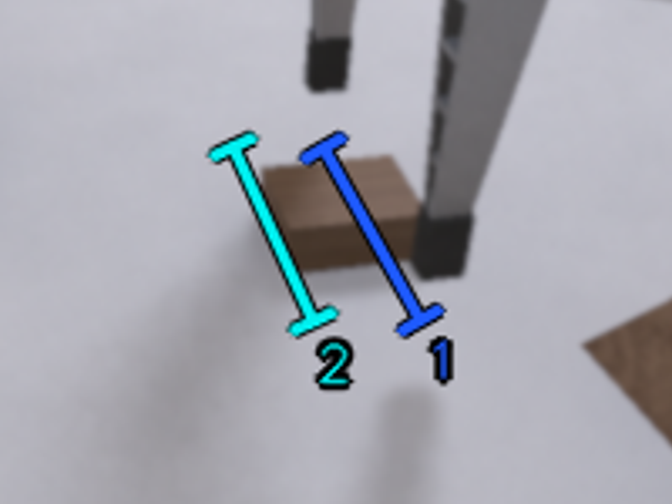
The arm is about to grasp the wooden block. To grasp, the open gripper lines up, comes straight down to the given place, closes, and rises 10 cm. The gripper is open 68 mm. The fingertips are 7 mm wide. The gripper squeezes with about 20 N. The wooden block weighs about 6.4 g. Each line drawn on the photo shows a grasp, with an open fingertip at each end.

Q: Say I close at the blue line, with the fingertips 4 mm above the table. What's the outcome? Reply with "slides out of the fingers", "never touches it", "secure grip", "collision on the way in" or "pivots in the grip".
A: secure grip
